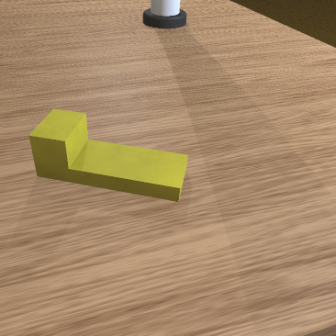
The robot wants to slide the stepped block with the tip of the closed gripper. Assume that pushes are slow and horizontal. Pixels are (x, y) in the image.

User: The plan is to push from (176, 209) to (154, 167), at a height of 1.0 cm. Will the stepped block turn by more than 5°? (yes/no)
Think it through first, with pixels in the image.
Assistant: In the image, it goes mostly up.
The center of mass is at (96, 156).
The push's line passes right of the center of mass.
Pushing up, right of the center of mass, turns it counterclockwise.
Answer: yes
